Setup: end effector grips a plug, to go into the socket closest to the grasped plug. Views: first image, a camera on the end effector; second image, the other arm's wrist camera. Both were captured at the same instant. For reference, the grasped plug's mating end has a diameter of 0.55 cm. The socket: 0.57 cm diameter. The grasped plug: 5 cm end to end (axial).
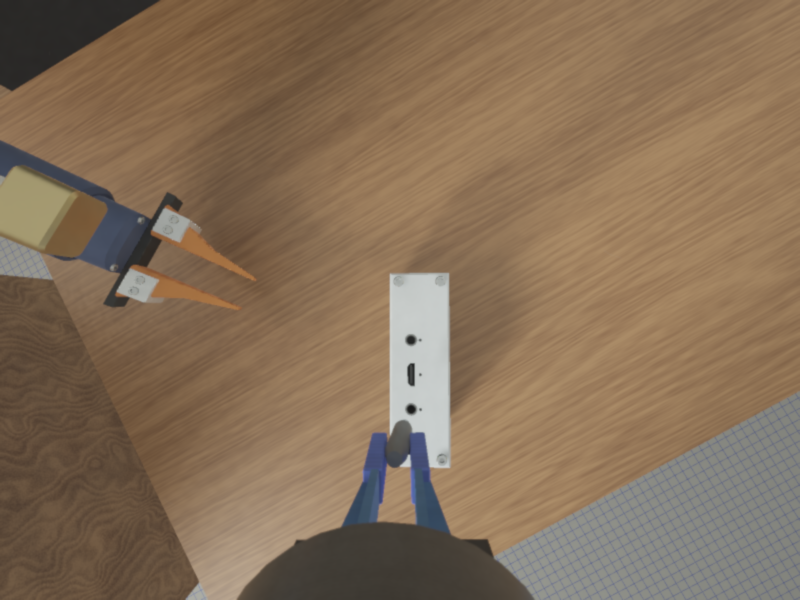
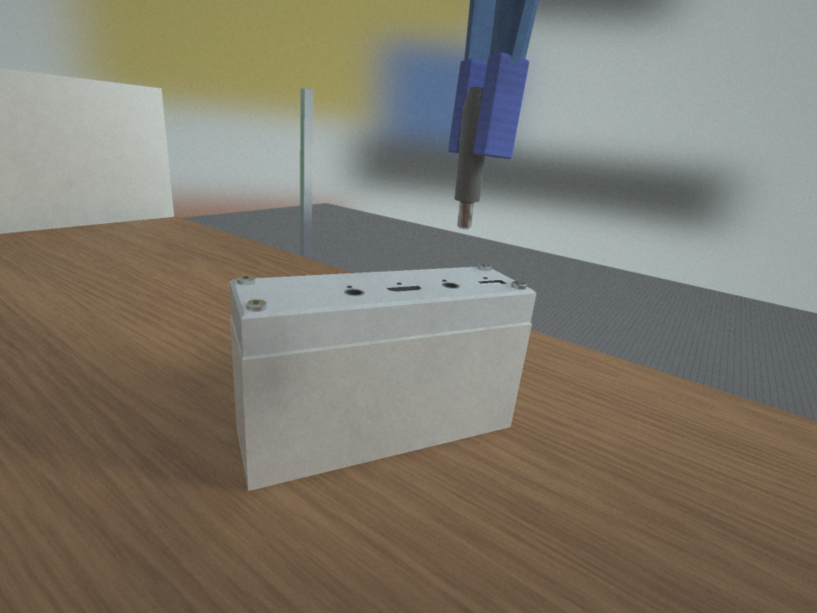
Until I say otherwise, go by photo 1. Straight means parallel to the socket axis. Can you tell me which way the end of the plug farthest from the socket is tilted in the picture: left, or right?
Left

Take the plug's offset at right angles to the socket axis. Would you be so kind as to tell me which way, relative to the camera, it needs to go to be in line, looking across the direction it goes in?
Toward the camera

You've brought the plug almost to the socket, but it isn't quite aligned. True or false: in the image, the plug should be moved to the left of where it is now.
False

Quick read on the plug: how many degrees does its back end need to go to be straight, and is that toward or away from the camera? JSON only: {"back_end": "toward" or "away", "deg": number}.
{"back_end": "away", "deg": 3}

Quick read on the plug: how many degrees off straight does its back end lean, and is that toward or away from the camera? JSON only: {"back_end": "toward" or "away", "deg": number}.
{"back_end": "toward", "deg": 3}
